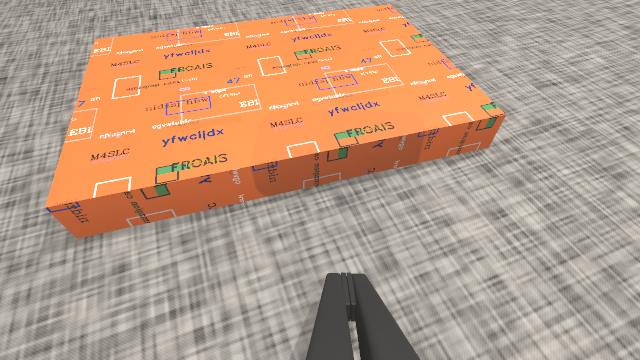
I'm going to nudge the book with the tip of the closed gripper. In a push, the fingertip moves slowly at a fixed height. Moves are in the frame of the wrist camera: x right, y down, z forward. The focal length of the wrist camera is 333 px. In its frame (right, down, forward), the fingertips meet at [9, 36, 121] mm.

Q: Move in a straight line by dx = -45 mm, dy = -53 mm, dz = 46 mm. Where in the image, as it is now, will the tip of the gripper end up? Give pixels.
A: [249, 146]

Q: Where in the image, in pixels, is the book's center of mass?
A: [277, 89]

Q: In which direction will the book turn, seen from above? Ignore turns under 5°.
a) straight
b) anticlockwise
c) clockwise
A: c
